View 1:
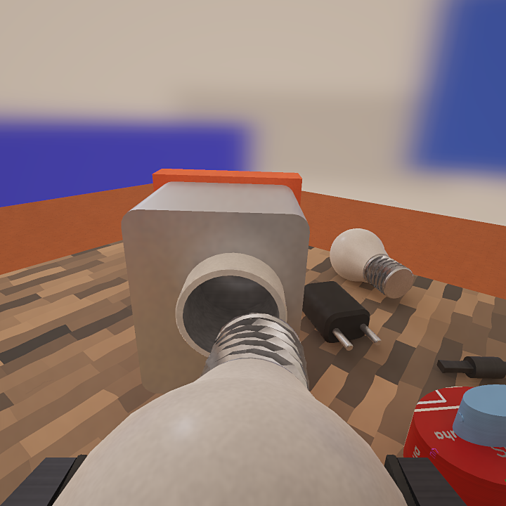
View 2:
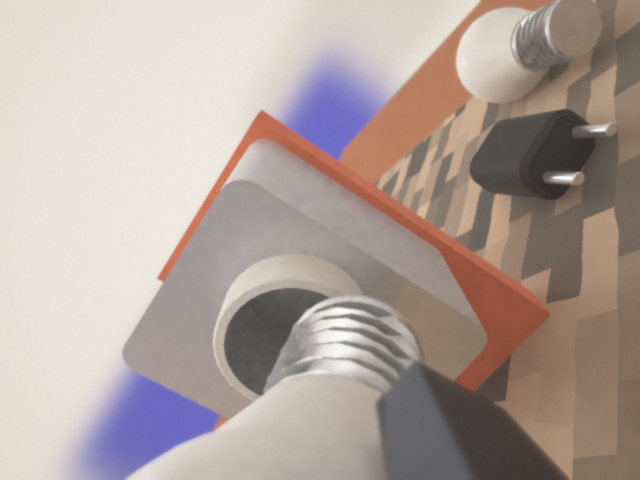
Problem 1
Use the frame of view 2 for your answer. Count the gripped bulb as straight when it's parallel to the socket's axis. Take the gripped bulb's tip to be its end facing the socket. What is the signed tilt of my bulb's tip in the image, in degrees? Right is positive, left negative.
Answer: 11°
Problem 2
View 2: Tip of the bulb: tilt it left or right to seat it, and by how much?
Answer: Left by 11°
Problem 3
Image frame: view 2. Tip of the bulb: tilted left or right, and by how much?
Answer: Right by 11°
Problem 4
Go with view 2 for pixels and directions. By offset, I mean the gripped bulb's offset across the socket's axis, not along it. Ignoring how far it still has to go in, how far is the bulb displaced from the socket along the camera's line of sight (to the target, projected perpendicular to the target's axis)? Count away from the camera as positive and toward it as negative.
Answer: -1.1 mm
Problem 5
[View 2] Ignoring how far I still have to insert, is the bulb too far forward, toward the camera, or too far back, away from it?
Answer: It's too far forward.
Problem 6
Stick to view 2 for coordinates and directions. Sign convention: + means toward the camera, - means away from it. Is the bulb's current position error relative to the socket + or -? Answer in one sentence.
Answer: The error is +.
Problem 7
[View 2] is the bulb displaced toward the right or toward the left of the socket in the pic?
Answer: toward the right
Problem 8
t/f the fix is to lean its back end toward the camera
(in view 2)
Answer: false
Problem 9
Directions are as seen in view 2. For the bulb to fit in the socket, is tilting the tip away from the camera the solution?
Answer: No
